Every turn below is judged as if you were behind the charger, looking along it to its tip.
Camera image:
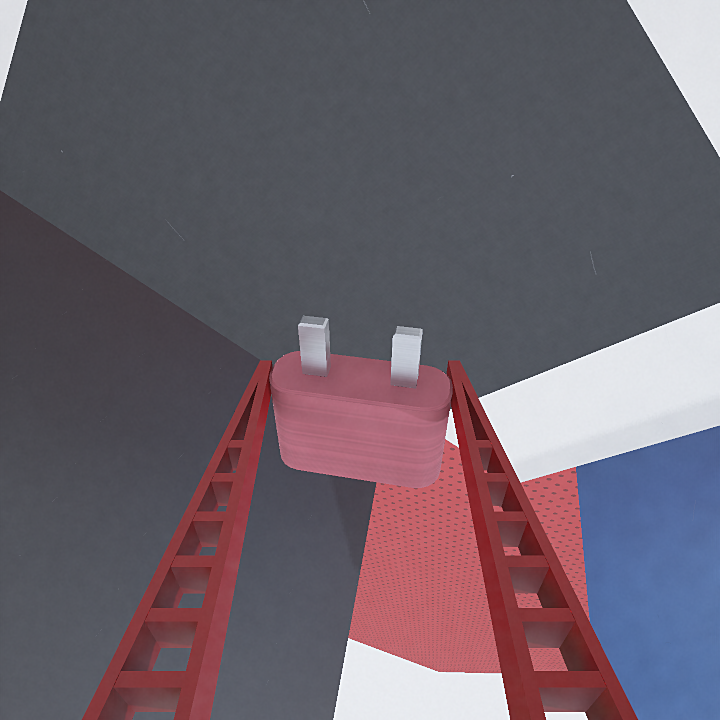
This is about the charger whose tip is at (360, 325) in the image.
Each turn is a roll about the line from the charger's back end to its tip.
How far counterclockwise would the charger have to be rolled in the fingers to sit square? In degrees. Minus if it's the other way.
-11
